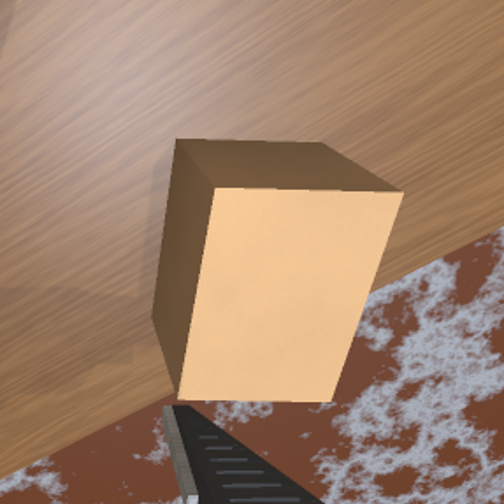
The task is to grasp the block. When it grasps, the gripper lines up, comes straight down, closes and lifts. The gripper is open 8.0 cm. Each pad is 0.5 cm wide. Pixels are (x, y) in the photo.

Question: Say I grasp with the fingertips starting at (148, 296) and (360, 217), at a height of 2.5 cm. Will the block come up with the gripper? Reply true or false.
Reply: true
